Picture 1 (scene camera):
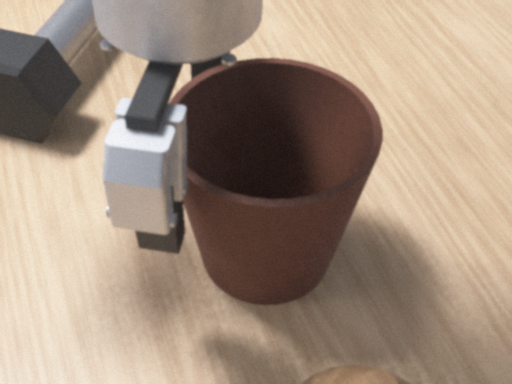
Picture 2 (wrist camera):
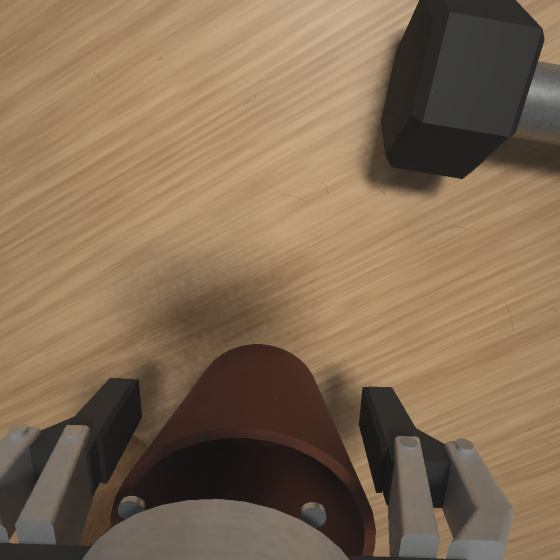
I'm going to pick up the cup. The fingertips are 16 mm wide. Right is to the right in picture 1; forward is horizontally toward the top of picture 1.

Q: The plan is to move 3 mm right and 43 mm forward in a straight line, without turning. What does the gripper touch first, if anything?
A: The cup
